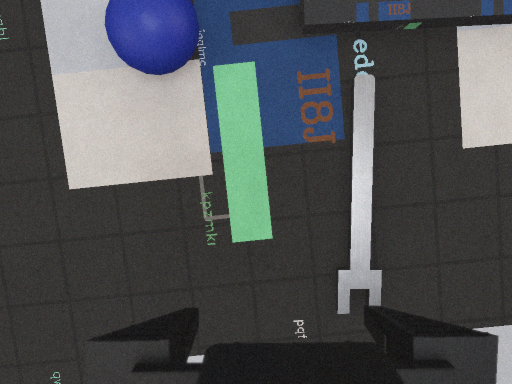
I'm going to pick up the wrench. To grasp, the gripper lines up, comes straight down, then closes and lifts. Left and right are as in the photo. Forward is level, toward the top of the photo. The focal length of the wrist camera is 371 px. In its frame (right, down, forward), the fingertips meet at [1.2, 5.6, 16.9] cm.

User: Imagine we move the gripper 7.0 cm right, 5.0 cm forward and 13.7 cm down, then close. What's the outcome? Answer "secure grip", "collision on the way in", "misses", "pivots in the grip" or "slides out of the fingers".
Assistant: secure grip

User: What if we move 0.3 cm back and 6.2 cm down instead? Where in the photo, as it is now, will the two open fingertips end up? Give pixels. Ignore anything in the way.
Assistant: [214, 278] and [335, 276]

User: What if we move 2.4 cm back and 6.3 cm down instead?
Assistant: [215, 310] and [334, 308]
